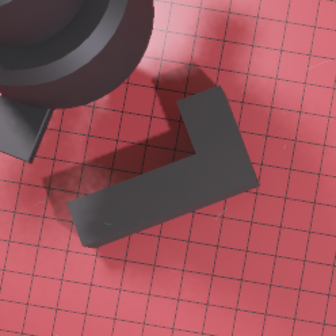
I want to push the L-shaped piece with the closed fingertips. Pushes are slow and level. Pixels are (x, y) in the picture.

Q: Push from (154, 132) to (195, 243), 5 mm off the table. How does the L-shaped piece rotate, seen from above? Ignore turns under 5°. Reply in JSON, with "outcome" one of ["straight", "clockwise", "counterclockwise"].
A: {"outcome": "counterclockwise"}
